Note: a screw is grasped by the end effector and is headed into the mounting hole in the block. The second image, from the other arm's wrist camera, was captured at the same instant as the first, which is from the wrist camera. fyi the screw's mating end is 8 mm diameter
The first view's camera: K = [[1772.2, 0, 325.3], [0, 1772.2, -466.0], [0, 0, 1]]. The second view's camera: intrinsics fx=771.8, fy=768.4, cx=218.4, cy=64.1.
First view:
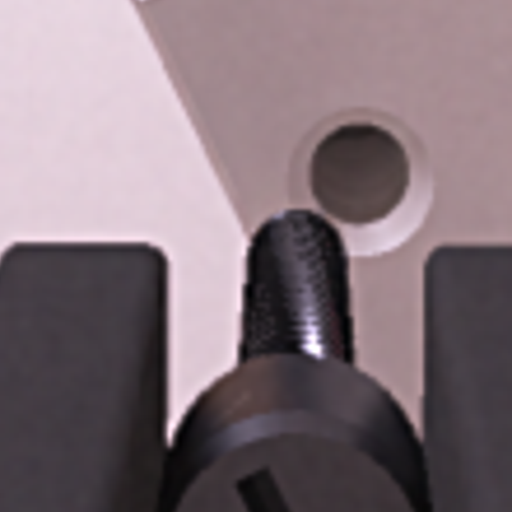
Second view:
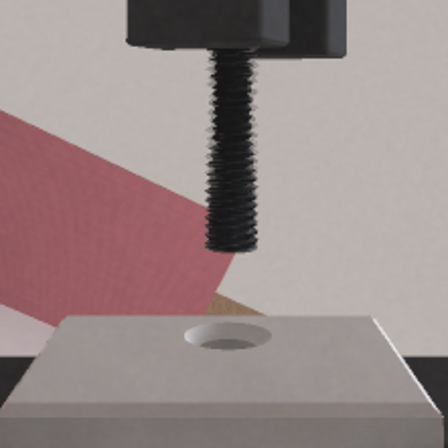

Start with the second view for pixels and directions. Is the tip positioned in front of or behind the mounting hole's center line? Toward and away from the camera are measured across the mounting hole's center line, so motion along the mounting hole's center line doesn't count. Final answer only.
behind

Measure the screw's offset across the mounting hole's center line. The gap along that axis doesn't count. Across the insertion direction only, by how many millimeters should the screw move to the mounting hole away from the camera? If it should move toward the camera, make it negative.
-5.7 mm

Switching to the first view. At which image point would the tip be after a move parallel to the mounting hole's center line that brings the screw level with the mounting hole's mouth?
(295,207)

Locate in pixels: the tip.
(297,258)

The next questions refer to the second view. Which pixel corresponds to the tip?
(231,248)

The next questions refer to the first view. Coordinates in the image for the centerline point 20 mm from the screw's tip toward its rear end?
(295,379)

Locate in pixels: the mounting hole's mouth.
(360,181)

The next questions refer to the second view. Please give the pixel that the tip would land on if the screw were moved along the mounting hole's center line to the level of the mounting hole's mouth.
(231,323)

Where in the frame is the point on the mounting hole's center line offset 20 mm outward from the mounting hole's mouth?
(228,189)

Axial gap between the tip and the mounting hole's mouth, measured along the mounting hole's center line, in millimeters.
10.7 mm

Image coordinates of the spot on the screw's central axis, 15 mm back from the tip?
(232,145)

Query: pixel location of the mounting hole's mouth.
(228,335)

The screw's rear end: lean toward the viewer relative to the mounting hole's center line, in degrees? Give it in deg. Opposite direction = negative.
-1

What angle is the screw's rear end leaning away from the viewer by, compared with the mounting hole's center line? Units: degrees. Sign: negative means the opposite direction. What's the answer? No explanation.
1

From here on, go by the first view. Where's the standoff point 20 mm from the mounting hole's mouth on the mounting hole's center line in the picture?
(374,280)
